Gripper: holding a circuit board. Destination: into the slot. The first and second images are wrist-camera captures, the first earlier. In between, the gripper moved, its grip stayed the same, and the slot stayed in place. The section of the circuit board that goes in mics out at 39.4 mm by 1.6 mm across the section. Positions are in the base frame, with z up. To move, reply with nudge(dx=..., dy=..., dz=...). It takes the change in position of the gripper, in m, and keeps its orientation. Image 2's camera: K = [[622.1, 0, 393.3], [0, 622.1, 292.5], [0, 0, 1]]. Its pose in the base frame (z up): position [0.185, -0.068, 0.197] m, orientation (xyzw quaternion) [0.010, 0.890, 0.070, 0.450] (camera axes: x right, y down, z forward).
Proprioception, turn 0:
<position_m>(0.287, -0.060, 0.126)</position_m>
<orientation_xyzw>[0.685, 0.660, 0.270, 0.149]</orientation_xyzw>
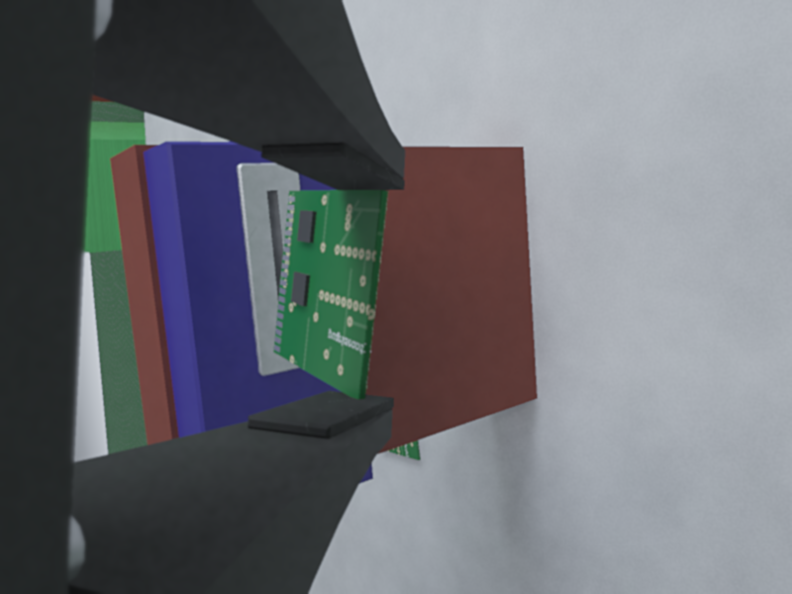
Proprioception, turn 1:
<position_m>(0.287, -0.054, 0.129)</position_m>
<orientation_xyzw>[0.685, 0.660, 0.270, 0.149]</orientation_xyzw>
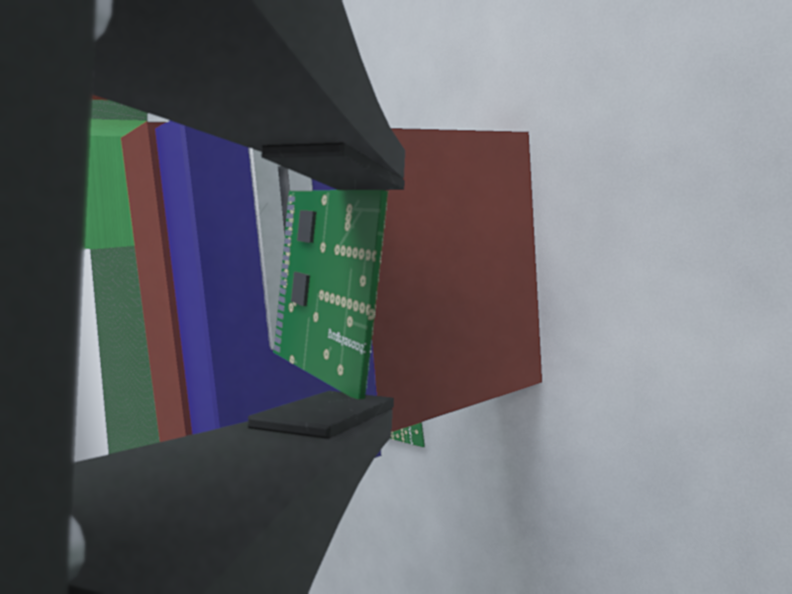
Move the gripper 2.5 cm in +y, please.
nudge(dx=0.000, dy=0.025, dz=0.000)

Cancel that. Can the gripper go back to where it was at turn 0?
nudge(dx=0.000, dy=-0.006, dz=-0.003)

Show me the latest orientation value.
[0.685, 0.660, 0.270, 0.149]
